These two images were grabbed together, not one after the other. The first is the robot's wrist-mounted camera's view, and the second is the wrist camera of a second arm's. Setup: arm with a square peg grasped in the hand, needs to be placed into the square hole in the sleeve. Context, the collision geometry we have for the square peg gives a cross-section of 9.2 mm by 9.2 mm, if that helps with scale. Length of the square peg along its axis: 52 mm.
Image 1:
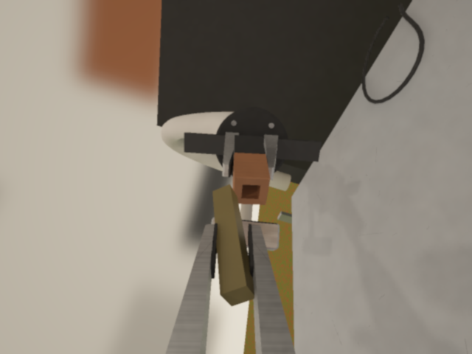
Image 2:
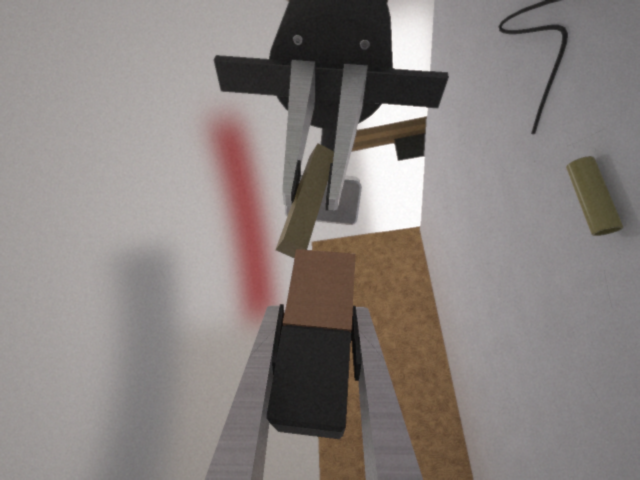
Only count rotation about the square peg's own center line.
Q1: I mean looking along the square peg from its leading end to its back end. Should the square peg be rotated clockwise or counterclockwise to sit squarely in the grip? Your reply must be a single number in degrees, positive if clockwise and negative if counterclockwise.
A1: -24.3
